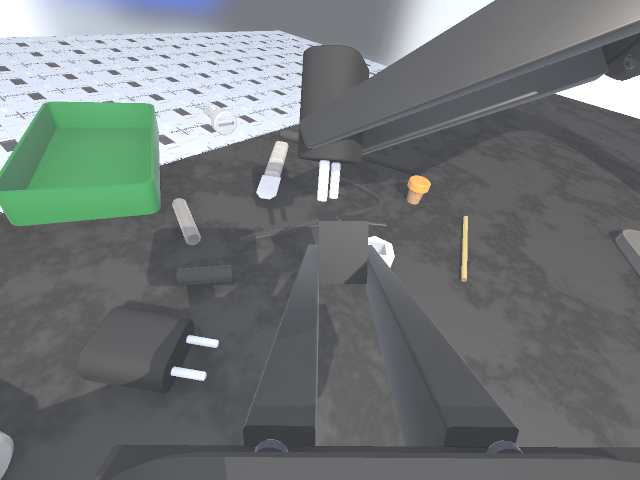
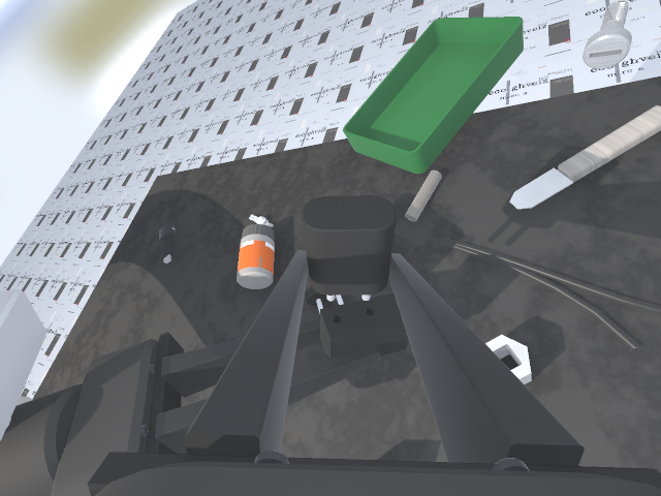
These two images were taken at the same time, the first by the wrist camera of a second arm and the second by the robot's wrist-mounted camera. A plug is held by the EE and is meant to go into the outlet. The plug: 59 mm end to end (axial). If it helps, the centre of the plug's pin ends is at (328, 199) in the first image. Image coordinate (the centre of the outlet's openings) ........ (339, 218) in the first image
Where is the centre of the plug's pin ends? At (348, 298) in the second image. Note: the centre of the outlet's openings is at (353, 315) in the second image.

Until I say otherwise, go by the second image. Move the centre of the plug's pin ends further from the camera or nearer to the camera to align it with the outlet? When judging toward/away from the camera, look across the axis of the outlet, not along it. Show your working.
The second image: tip at (348, 298), outlet at (353, 315)
The first image: tip at (328, 199), outlet at (339, 218)
Let g be the gap along the axis, d the offset away from the second image's camera, and s the offset to the right in the second image
s ≈ -3.7 mm
In the second image it looks 8.9 mm out along the axis: 0.64 g + 0.77 d + 0.01 s = 8.9
In the first image it looks 8.7 mm out along the axis: 1.0 g + 0.02 d + 0.06 s = 8.7
Solving: g = 8.8 mm, d = 4.3 mm
Final answer: nearer
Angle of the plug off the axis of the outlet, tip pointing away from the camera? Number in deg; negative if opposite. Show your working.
If it were straight, the plug would be seen about 42° from end-on
It's seen about 37° from end-on
Its tail end leans 42 - 37 = 5° nearer to the camera, so its tip points further from the camera
Final answer: 5
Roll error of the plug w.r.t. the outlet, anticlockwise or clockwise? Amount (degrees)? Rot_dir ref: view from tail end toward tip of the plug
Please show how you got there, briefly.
Across its tip, its midline runs from (327, 298) to (369, 298)
Matched to the outlet, that would run from (327, 303) to (368, 292)
So it's rolled about 18° clockwise
Final answer: 18° clockwise
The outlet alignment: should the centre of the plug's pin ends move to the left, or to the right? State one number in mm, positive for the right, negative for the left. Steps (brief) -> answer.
Tip at (348, 298), outlet at (353, 315)
Gap along the axis ≈ 8.9 mm
Pushed straight in, it lands at (347, 309)
Its miss has a component of 6.7 px to the left
Scale that way ≈ 1.81 px/mm
Offset = 6.7 / 1.81 = 3.7 mm
Final answer: 3.7
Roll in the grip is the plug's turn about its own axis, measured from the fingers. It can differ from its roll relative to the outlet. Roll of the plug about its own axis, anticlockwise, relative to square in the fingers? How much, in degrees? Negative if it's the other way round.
0
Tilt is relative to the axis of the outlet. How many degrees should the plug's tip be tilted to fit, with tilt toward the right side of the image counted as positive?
-2°
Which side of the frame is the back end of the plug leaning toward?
Left
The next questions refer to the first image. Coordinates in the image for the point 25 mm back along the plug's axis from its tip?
(332, 144)
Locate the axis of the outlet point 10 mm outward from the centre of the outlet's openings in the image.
(339, 197)
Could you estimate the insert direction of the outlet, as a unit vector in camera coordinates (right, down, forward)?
[0.00, 0.99, 0.14]
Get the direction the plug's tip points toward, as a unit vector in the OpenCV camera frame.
[-0.07, 0.98, 0.21]
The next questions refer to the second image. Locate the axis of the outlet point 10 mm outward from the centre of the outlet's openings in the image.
(354, 303)
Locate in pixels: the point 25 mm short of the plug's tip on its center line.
(348, 267)
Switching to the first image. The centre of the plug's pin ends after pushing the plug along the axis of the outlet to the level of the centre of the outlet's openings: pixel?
(327, 218)
